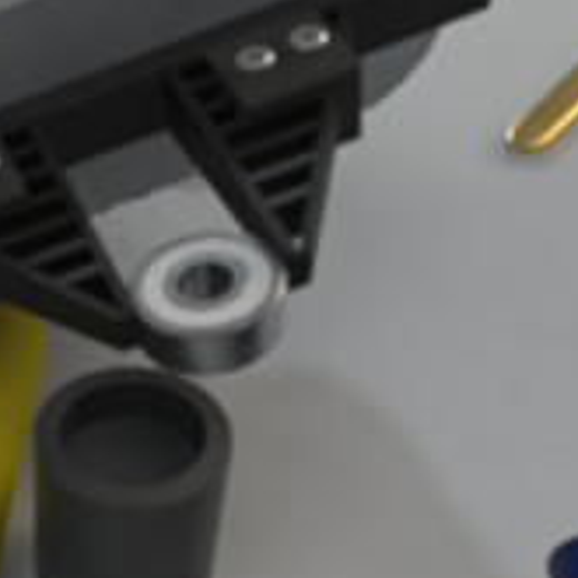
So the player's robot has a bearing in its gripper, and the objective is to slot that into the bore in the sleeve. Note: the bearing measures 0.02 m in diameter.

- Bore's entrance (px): (132, 432)
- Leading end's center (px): (209, 321)
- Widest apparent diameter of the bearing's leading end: 153 px
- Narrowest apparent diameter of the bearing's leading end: 103 px
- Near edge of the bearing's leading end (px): (206, 376)
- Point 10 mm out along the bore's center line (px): (136, 380)
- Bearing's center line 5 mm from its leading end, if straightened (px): (213, 293)
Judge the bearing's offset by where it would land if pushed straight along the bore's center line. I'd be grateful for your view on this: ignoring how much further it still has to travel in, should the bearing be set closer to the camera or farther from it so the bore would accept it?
closer
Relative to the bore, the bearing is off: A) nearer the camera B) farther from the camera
B
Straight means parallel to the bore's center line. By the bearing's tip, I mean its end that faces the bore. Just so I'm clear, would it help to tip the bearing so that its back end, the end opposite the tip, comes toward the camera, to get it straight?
No
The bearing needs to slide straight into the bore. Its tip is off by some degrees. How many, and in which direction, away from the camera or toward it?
4 degrees, away from the camera.
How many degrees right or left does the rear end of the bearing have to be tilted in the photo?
10° right.
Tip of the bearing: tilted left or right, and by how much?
Right by 10°
